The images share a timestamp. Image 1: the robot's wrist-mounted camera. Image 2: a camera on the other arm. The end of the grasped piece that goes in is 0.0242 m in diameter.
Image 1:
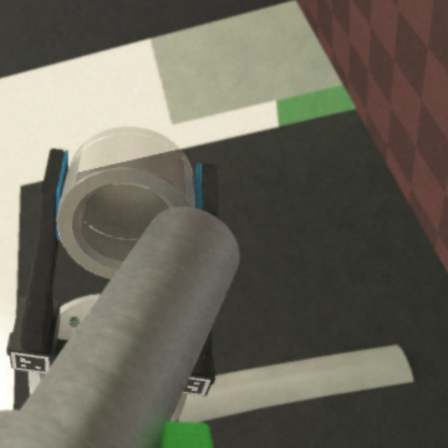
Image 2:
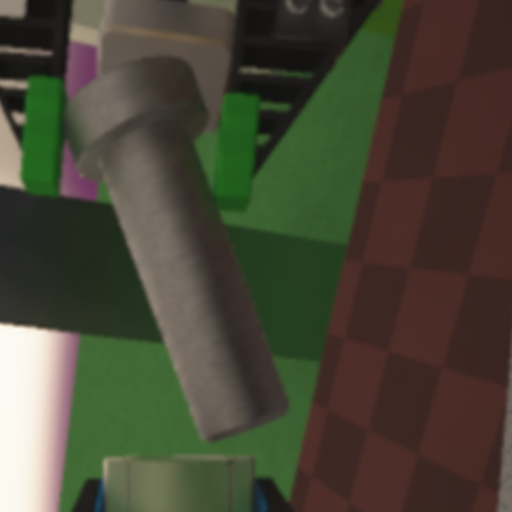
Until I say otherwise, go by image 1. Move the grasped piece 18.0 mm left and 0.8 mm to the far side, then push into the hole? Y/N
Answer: No. Tilt the grasped piece's back end 20° right and 2° to the far side, pivoting on its tip. Then make that move, and guide it straight in.
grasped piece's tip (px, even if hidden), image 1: x=194, y=243
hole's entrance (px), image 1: x=125, y=228
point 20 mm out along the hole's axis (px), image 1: x=121, y=276
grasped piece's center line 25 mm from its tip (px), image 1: x=161, y=302
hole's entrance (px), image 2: x=178, y=457
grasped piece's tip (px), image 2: x=247, y=429
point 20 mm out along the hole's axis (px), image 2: x=178, y=378
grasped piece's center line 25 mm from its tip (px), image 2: x=213, y=337
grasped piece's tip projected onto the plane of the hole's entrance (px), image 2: x=247, y=456
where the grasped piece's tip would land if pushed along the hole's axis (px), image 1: x=193, y=227
